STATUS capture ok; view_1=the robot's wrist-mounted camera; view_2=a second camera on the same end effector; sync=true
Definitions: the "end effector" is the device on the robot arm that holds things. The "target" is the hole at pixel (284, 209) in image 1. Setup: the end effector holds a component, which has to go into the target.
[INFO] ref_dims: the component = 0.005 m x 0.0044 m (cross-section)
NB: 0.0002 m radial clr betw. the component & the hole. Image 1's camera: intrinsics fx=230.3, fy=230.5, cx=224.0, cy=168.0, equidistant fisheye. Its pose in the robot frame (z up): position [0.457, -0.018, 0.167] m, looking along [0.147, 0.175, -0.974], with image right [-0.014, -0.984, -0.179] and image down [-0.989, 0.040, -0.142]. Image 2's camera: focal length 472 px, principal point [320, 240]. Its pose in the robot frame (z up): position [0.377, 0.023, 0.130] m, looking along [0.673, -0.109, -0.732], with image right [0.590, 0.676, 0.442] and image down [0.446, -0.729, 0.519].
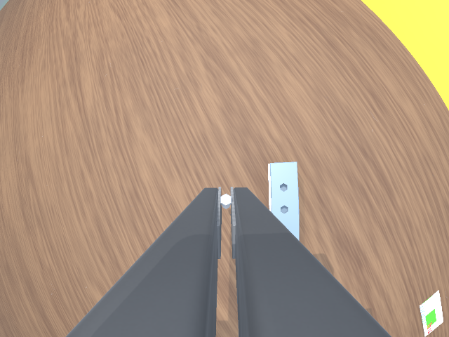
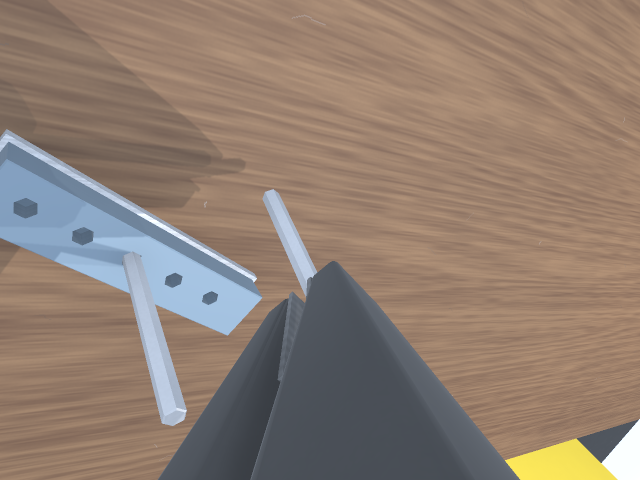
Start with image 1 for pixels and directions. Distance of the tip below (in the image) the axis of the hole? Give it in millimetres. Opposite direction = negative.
-3.2

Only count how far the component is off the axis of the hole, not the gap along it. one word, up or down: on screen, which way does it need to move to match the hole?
down

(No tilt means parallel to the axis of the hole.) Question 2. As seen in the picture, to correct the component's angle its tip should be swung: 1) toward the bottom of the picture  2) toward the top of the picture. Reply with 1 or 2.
2

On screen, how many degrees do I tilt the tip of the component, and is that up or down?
3°, up

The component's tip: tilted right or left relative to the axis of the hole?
left

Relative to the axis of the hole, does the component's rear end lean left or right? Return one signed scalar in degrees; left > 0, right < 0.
-10
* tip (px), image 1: [226, 205]
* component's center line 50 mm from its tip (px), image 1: [226, 201]
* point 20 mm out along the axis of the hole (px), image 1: [287, 210]
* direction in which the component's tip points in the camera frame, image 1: [0.01, 0.20, 0.98]
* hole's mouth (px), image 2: [173, 280]
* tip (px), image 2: [270, 195]
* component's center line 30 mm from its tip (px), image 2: [303, 267]
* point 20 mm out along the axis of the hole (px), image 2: [189, 323]
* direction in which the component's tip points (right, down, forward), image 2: [-0.35, -0.66, 0.67]
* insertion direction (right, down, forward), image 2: [-0.44, -0.52, 0.73]
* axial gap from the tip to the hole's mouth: 2.5 mm
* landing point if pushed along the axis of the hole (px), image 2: [267, 191]
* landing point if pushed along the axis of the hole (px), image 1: [226, 205]

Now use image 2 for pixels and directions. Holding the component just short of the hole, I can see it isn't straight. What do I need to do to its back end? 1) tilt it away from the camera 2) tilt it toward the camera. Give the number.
2
